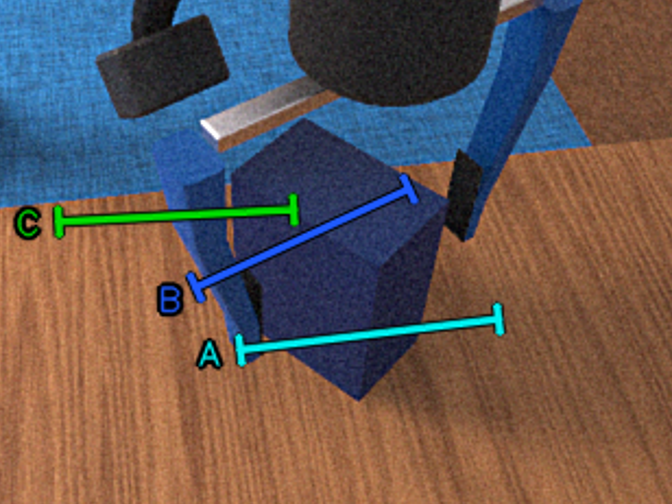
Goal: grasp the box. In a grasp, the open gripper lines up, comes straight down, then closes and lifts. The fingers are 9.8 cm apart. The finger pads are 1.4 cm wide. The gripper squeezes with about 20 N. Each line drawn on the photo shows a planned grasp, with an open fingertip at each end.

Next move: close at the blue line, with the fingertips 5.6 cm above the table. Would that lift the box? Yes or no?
Yes
